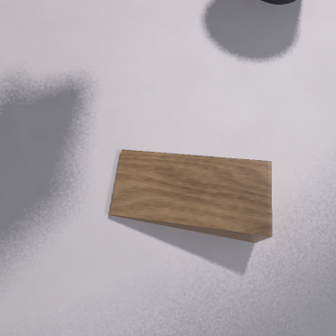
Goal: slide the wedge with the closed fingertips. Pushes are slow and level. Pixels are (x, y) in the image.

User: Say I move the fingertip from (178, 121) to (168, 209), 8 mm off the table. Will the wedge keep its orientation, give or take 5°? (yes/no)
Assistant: no
